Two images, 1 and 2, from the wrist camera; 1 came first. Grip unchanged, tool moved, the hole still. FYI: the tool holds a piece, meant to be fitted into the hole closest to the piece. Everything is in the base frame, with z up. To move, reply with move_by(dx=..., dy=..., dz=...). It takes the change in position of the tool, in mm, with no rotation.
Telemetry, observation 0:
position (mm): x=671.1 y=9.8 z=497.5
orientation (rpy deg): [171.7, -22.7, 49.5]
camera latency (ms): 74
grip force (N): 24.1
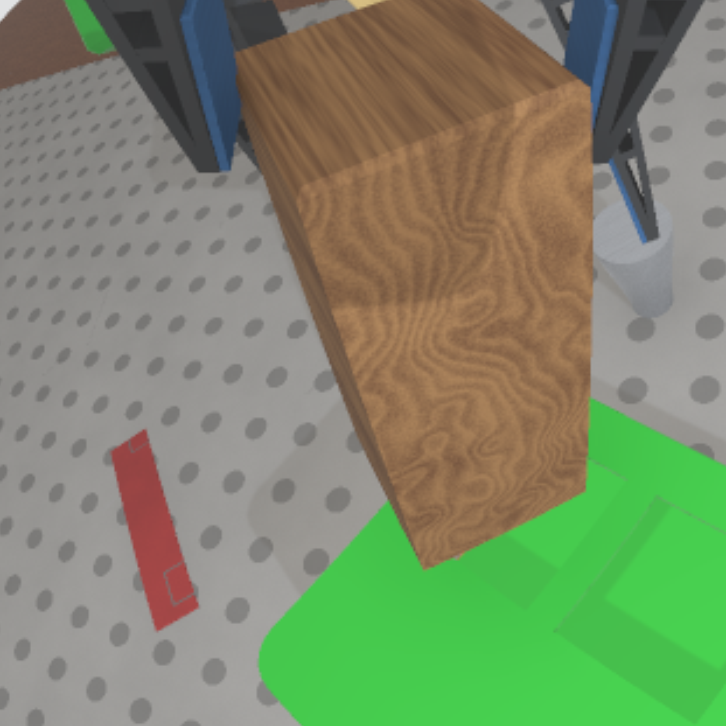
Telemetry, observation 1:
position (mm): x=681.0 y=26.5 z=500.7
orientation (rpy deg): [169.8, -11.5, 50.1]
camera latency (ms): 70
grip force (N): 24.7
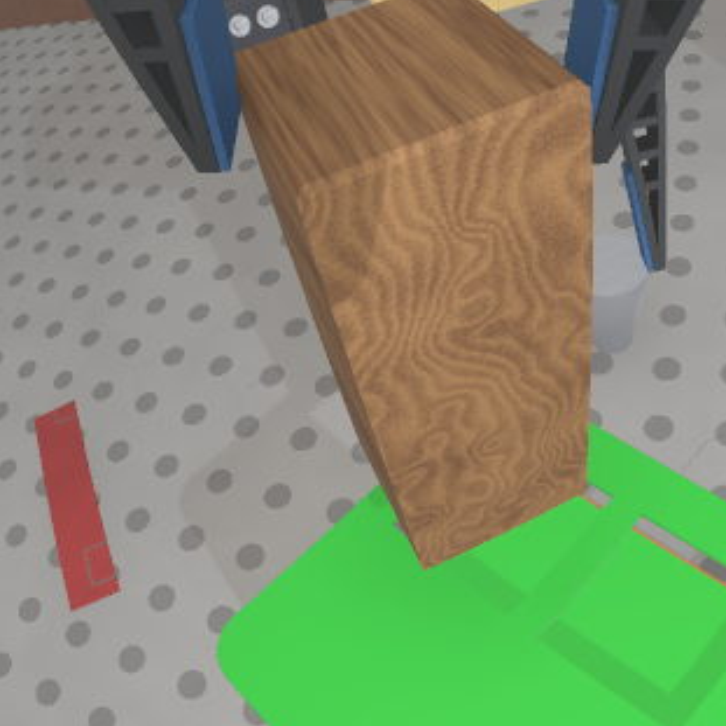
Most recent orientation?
[169.8, -11.5, 50.1]

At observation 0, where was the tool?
x=671.1 y=9.8 z=497.5

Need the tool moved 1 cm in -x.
move_by(dx=-10.0, dy=0.0, dz=0.0)

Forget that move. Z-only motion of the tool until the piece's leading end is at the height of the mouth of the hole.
move_by(dx=0.0, dy=0.0, dz=-21.8)
